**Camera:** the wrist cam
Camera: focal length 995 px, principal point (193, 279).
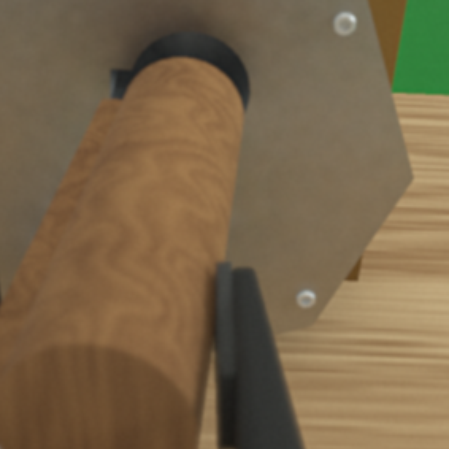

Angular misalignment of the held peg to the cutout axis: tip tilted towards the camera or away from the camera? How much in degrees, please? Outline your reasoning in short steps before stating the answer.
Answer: Tip at (182, 117)
50 mm back along its center line: (150, 228)
If it were straight, that would be at (165, 245)
The difference has a component of 14.1 px towards the camera
At about 5.11 px/mm, that's 14.1 / 5.11 = 2.8 mm
Its tail end leans asin(2.8 / 50) = 3° that way, so its tip points away from the camera
=> 3° away
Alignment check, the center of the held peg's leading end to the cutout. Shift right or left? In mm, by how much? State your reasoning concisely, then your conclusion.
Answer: Tip at (182, 117), cutout at (189, 90)
Gap along the axis ≈ 11.8 mm
Pushed straight in, it lands at (185, 94)
Its miss has a component of 3.2 px left
Scale that way ≈ 4.6 px/mm
Offset = 3.2 / 4.6 = 0.7 mm
=> 0.7 mm right
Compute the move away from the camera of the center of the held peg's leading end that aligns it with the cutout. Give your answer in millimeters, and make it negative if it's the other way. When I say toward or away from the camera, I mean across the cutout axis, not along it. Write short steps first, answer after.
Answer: Tip at (182, 117), cutout at (189, 90)
Gap along the axis ≈ 11.8 mm
Pushed straight in, it lands at (185, 94)
Its miss has a component of 4.0 px away from the camera
Scale that way ≈ 4.28 px/mm
Offset = 4.0 / 4.28 = 0.9 mm
=> -0.9
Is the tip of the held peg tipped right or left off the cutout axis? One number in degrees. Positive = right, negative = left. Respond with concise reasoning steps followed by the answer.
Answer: Tip at (182, 117)
50 mm back along its center line: (150, 228)
If it were straight, that would be at (165, 245)
The difference has a component of 16.5 px left
At about 6.04 px/mm, that's 16.5 / 6.04 = 2.7 mm
Its tail end leans asin(2.7 / 50) = 3° that way, so its tip points right
=> 3
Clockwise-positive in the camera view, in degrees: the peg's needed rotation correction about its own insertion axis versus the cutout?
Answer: 3°
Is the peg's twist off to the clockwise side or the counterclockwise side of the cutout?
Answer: counterclockwise
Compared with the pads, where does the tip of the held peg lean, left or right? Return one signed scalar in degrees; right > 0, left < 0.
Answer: 5
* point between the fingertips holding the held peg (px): (108, 300)
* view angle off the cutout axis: 24°
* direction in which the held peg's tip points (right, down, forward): [0.09, -0.51, 0.86]
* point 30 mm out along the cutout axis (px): (181, 153)
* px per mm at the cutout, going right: 4.6
